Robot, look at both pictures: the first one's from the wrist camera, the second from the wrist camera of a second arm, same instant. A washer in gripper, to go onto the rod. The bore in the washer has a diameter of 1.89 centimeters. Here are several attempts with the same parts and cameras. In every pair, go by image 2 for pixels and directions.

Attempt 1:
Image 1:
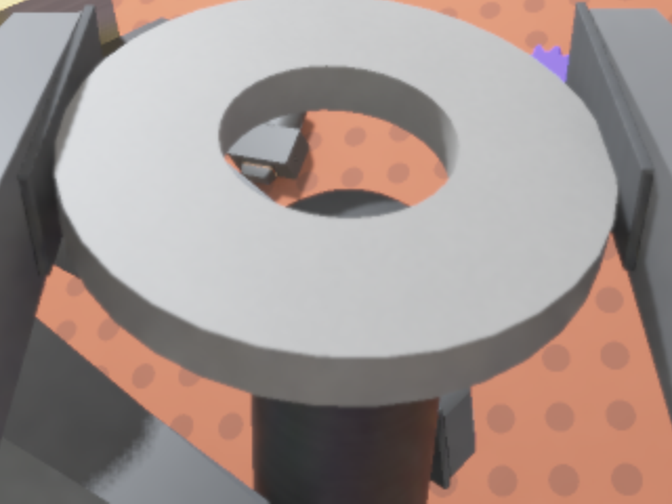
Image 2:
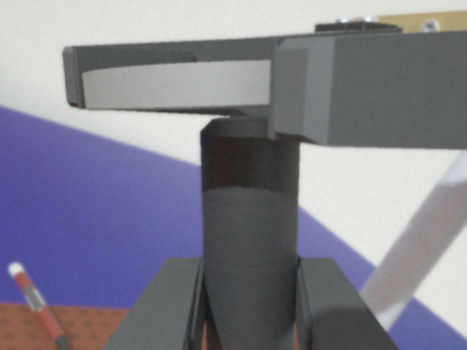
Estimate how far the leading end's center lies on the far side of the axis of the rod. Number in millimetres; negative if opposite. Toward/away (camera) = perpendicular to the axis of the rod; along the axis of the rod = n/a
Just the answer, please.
-4.0
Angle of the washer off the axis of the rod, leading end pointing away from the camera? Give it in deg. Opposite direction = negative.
-2
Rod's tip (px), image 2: [250, 118]

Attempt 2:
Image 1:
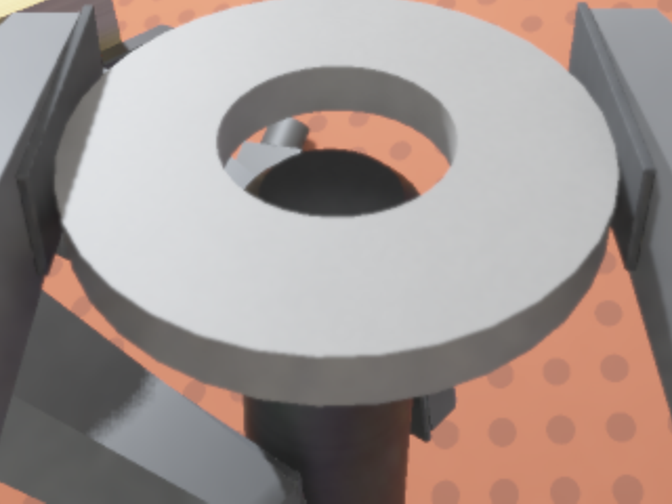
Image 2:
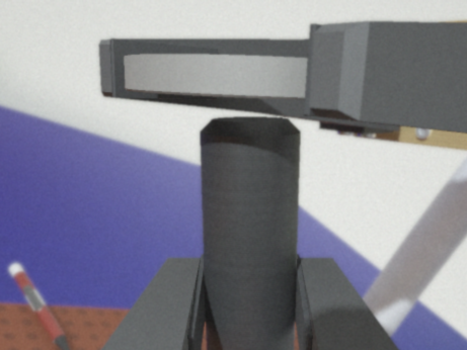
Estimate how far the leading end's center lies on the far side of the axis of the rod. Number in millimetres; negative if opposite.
2.4
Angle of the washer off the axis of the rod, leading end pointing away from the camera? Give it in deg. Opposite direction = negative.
0
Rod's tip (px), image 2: [250, 118]

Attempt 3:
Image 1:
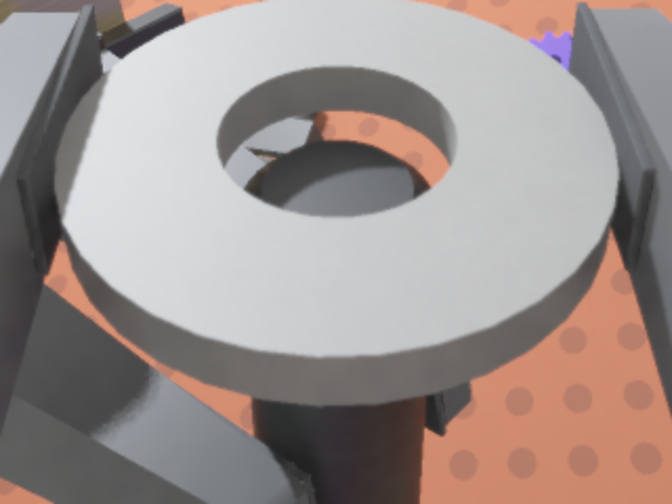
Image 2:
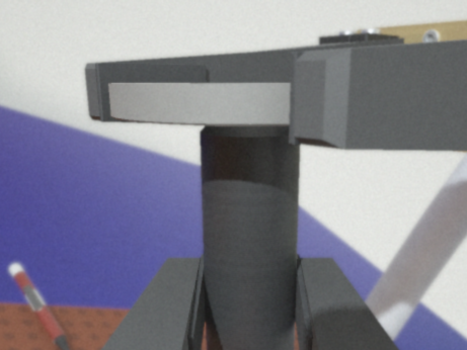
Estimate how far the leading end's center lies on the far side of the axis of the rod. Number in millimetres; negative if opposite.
0.0
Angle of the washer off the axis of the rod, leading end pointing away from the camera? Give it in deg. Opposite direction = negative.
0
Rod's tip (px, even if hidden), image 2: [250, 118]

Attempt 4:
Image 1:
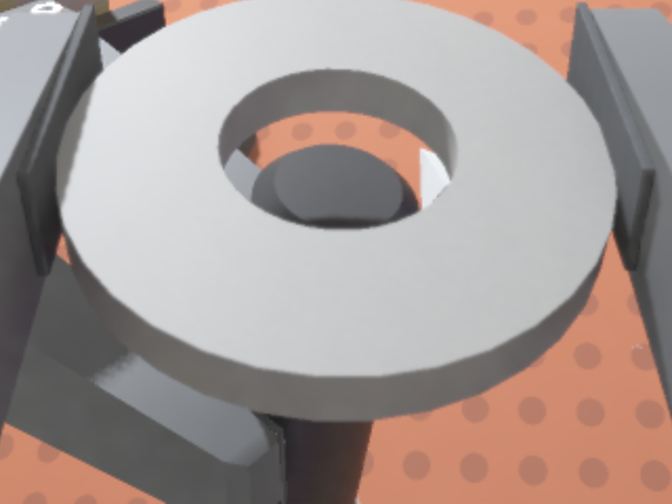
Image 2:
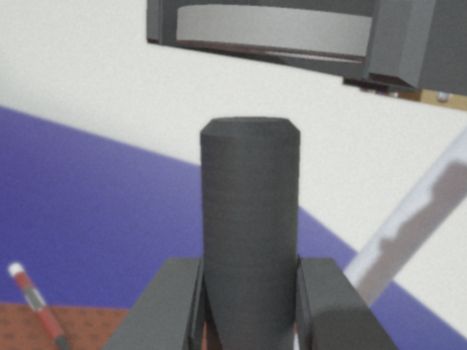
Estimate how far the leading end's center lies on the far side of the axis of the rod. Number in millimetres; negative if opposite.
7.3
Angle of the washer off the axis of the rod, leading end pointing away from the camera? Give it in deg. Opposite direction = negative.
1
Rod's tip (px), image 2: [250, 118]

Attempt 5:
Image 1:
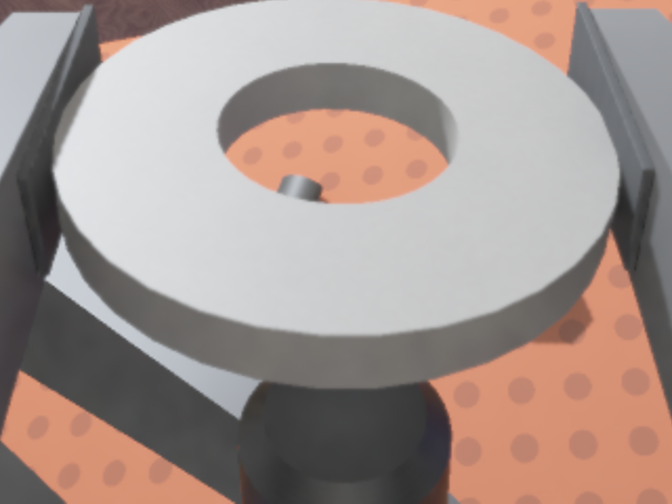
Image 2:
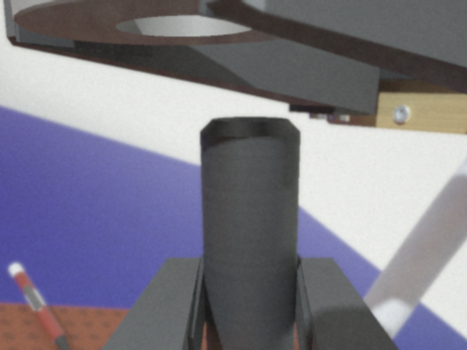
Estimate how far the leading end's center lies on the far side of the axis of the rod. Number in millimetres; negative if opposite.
-8.4
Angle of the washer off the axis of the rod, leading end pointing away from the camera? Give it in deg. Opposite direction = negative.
-2
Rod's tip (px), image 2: [250, 118]

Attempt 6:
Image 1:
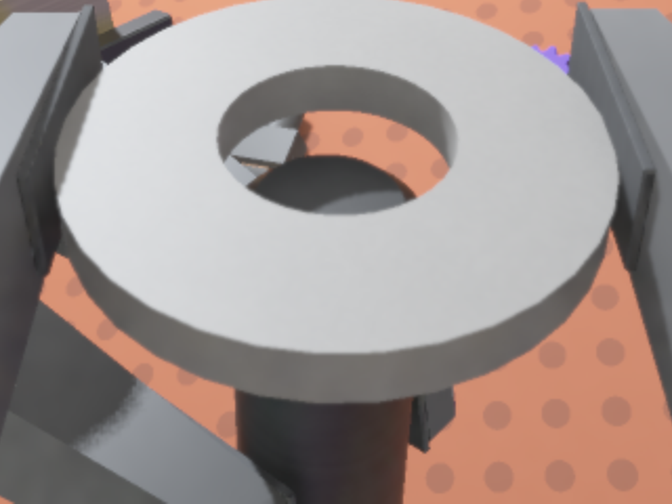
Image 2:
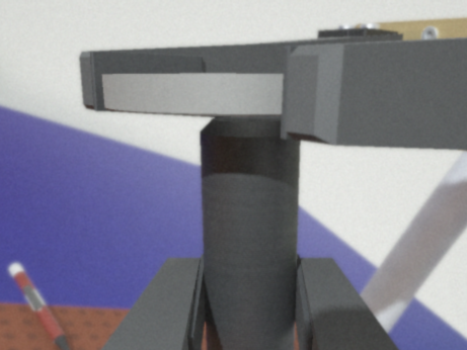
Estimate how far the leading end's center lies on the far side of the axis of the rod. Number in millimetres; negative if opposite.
0.1
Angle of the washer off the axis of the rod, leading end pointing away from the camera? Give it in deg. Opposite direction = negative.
0
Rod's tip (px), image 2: [250, 118]
